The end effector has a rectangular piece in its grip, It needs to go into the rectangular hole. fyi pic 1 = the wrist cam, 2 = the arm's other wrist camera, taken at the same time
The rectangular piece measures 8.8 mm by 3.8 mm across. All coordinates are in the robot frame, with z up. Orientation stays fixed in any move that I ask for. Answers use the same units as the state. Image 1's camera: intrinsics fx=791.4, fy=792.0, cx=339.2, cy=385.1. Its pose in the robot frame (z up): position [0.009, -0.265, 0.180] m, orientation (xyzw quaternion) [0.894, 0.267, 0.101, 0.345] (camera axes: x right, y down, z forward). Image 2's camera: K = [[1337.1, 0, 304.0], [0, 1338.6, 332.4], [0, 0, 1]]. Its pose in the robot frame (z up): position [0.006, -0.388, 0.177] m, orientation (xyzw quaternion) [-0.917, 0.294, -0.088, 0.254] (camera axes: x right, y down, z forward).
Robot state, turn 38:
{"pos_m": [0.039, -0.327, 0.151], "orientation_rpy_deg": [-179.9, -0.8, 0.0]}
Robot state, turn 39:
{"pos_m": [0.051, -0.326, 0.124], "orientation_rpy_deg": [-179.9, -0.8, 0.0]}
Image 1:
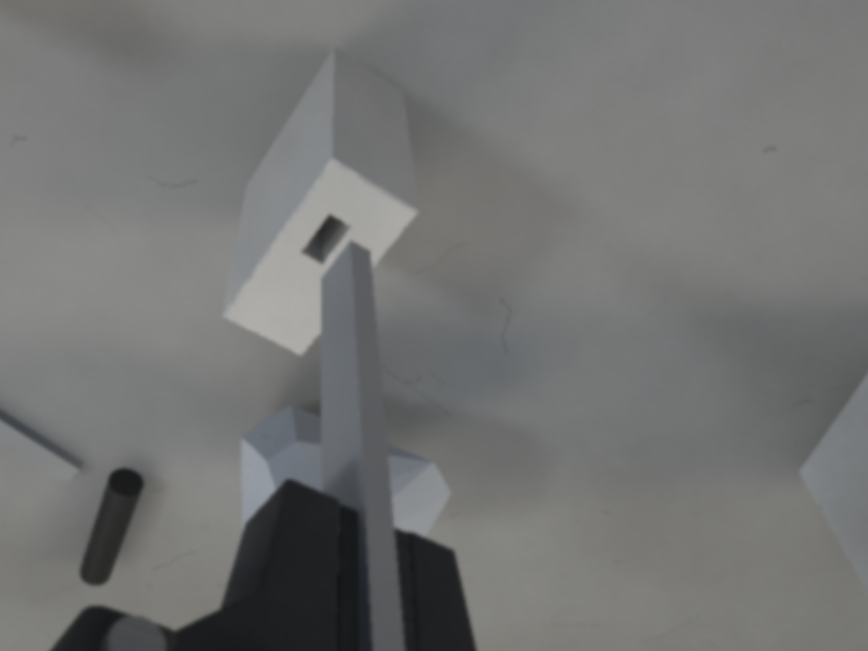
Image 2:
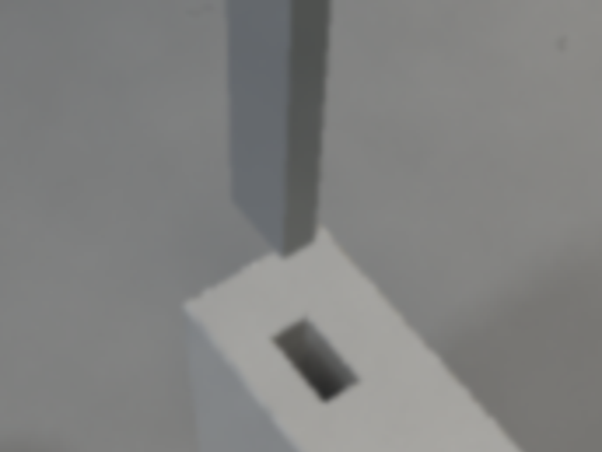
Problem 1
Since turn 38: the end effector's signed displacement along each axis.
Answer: [0.012, 0.001, -0.027]
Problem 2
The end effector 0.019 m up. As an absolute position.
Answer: [0.051, -0.326, 0.143]
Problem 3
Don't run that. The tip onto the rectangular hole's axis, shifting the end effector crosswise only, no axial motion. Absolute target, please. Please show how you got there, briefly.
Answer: Now at [0.051, -0.326, 0.124]
Move by [0.000, -0.007, 0.000]
x: 0.051 + 0.000 = 0.051
y: -0.326 - 0.007 = -0.333
z: 0.124 + 0.000 = 0.124
=> [0.051, -0.333, 0.124]
